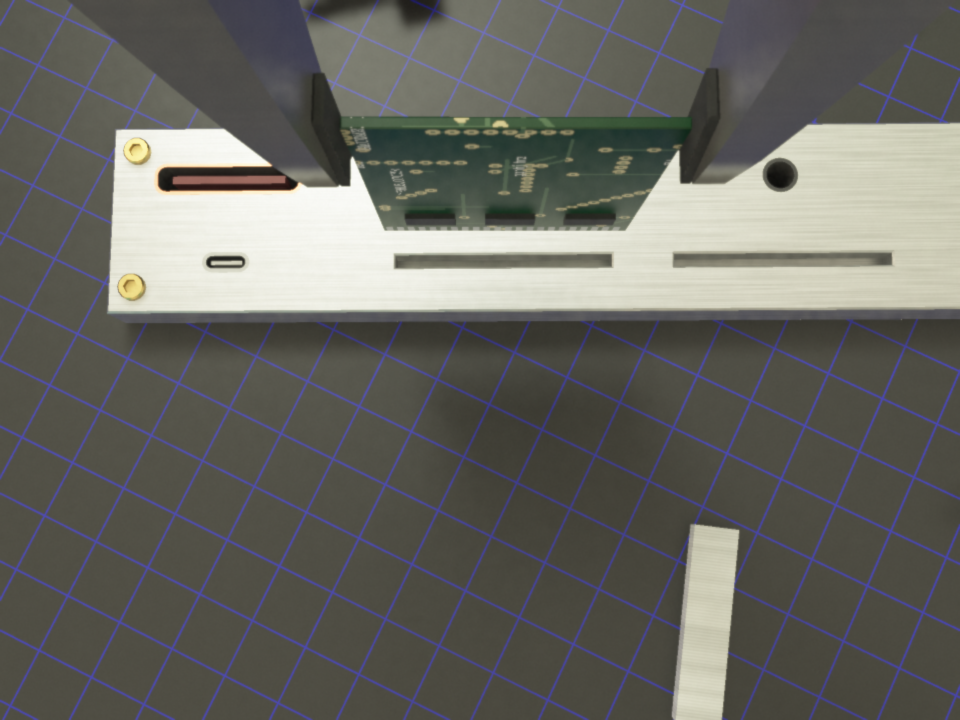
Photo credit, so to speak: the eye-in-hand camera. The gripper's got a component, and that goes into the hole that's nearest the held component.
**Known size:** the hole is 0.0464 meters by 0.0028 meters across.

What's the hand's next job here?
Swing the component's top 2.9° toward the top of the picture, pivoting on its lower end. Then push it straight in.
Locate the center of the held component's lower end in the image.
(504, 226)
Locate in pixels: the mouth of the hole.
(503, 260)
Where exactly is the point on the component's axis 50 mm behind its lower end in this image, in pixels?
(512, 154)
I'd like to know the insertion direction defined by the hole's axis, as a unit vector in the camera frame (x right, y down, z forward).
[0.02, 0.13, 0.99]
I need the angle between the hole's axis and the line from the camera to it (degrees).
13.0°
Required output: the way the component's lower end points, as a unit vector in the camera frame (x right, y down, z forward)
[0.00, 0.08, 1.00]
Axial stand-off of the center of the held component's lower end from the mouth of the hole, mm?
Can't tell exactly when looking along the axis: roughly 19 to 44 mm. A look from the side would help.
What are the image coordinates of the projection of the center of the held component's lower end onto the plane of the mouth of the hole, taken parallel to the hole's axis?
(504, 261)
